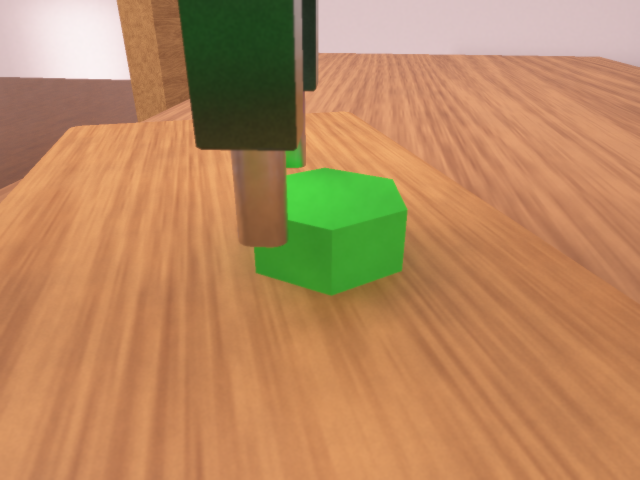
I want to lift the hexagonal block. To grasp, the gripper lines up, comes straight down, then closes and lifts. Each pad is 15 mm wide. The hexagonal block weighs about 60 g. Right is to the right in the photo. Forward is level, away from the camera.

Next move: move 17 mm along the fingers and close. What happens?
It slips out as the fingers close.
